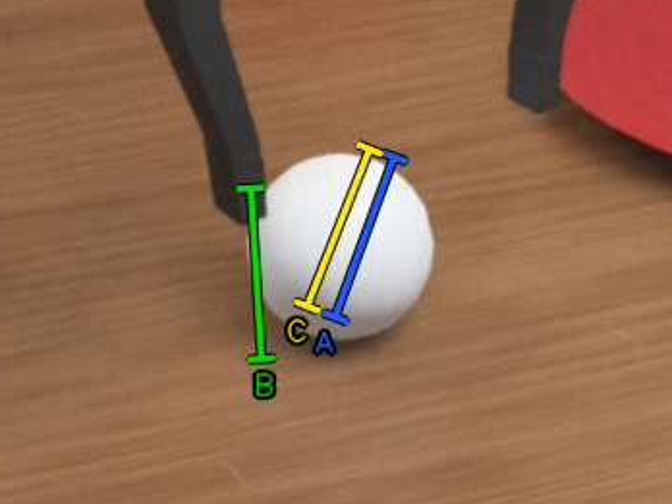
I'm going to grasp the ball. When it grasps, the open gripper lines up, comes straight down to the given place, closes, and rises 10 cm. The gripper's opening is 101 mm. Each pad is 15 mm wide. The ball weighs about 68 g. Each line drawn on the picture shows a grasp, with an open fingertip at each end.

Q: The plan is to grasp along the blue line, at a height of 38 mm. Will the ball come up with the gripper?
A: Yes
